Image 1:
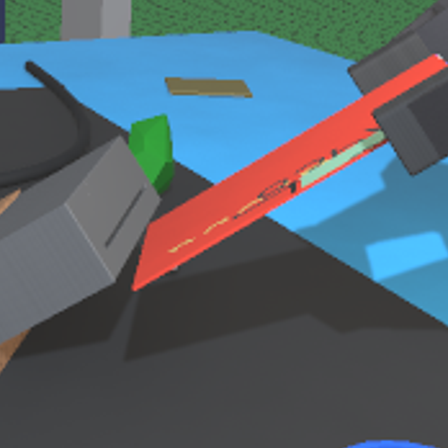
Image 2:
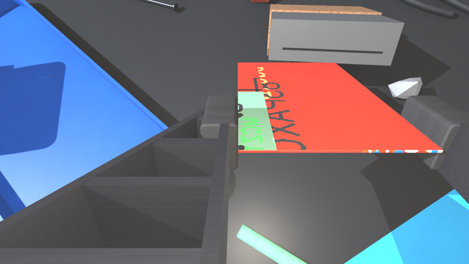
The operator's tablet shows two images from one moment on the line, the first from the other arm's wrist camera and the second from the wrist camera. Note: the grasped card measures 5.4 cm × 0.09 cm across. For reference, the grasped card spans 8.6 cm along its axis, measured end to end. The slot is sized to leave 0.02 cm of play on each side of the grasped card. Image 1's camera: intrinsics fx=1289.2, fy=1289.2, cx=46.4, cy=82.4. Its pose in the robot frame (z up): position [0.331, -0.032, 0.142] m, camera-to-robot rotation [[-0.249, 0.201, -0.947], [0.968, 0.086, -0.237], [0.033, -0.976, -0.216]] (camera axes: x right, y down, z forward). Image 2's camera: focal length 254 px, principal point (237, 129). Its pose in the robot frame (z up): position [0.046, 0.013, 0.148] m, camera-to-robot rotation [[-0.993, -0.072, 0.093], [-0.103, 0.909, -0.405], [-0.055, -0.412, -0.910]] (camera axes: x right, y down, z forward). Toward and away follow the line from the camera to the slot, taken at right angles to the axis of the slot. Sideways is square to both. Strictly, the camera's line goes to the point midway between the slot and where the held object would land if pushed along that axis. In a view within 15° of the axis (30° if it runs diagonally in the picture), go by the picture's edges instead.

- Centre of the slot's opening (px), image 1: (127, 214)
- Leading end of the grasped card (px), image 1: (141, 255)
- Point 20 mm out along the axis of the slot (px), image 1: (191, 178)
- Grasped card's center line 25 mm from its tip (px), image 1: (228, 203)
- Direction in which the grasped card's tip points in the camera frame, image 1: [-0.83, 0.53, 0.21]
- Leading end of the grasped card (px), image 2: (286, 63)
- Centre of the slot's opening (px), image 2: (332, 50)
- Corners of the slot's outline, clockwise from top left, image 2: (284, 47), (381, 51), (381, 54), (284, 50)
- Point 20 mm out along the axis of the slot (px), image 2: (340, 60)
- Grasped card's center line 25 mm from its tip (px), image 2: (295, 77)
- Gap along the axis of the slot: 6 mm
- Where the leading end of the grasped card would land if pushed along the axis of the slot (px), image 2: (285, 60)
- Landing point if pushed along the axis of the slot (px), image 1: (122, 266)
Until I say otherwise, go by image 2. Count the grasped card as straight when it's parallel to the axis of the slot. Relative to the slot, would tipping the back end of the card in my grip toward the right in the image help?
No
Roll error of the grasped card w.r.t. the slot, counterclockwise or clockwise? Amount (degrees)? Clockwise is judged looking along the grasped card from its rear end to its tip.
1° counterclockwise
